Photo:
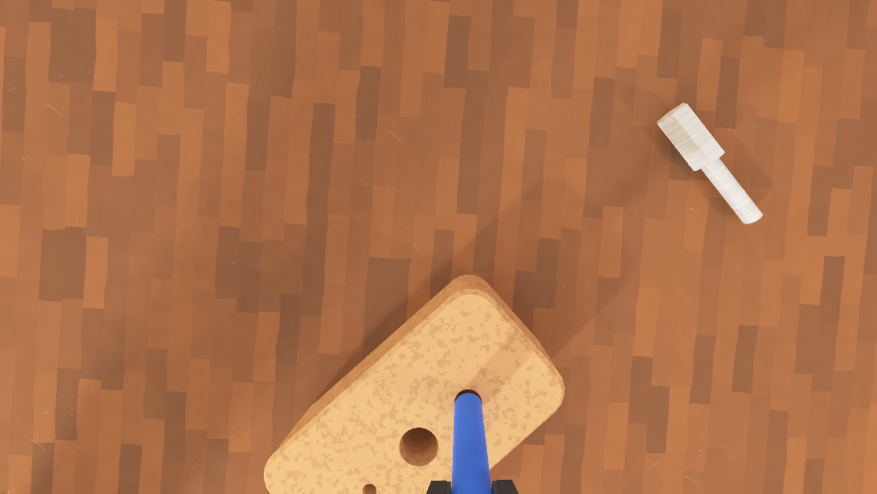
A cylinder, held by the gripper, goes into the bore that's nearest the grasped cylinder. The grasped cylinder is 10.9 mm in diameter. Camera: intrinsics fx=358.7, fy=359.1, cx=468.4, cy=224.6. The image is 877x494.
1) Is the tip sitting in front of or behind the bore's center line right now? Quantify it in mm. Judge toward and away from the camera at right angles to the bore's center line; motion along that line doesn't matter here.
behind, 0.1 mm
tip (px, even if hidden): [468, 406]

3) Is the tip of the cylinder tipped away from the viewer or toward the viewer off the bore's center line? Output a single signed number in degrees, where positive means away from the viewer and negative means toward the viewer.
0
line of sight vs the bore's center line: 28 degrees
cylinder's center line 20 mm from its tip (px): [469, 436]
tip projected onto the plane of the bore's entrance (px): [468, 403]
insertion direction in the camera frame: [-0.02, -0.02, 1.00]
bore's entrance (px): [468, 403]
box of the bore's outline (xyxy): [454, 389, 481, 417]
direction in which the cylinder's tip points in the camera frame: [-0.02, -0.02, 1.00]
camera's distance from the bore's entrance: 16.0 cm
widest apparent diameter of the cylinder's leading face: 25 px
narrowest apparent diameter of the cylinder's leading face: 25 px
